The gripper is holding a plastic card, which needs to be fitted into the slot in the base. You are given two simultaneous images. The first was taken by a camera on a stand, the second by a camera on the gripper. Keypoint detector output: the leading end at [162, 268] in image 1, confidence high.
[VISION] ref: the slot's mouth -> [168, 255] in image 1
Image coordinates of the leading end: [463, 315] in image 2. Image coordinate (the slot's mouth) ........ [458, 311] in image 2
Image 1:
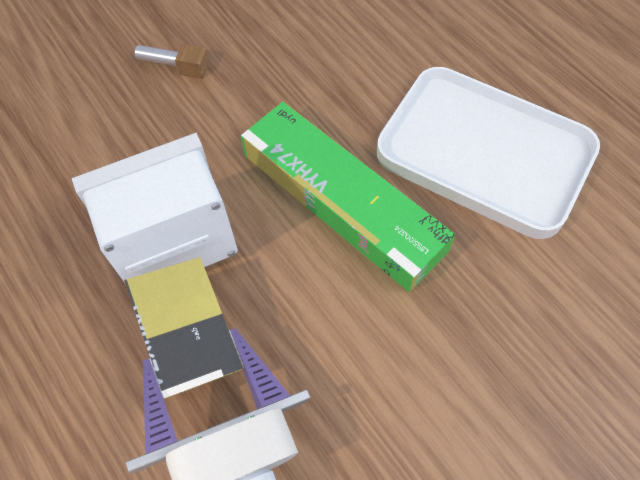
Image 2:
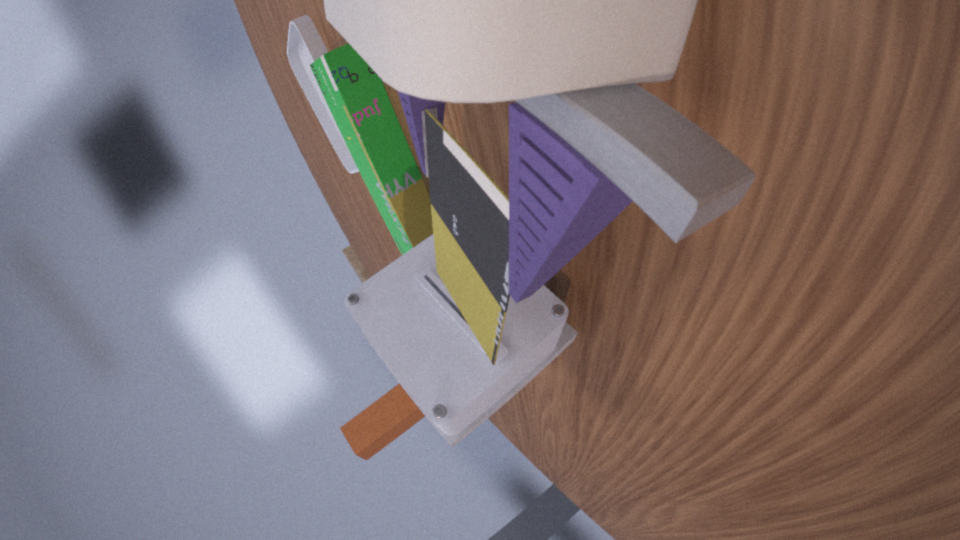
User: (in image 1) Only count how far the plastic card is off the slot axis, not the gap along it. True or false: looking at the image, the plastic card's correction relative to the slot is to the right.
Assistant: True
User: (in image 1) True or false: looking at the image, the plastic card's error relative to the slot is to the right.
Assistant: False
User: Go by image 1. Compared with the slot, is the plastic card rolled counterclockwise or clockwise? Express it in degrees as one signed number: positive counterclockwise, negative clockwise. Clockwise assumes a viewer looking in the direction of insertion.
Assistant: -12
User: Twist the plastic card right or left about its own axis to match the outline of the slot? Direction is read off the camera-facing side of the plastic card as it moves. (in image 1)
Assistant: left
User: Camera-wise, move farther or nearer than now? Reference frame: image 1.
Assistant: Farther
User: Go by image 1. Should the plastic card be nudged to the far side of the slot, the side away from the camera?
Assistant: Yes
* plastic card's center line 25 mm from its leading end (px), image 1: [174, 300]
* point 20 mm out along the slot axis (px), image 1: [177, 278]
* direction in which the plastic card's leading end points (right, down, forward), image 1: [-0.40, -0.86, 0.33]
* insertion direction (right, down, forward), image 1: [-0.41, -0.81, 0.42]
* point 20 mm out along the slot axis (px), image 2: [454, 290]
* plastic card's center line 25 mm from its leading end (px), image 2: [463, 283]
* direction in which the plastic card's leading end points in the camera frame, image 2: [-0.04, 0.59, 0.80]
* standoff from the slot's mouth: 8.9 mm
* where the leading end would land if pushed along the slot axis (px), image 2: [465, 323]
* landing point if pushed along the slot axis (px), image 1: [159, 257]
